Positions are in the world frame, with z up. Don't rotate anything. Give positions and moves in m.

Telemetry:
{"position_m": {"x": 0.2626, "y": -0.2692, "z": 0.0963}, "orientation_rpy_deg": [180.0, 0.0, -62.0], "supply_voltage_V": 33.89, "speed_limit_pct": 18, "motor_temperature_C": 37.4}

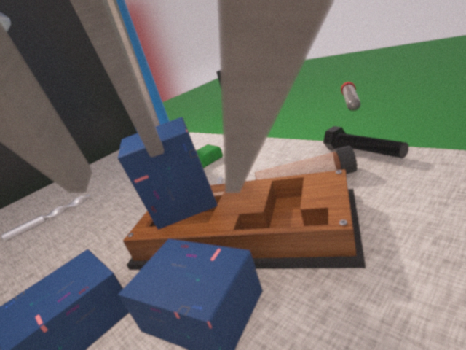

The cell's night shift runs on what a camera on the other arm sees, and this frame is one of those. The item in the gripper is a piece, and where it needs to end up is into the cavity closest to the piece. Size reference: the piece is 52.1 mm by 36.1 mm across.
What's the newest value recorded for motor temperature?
37.4 C
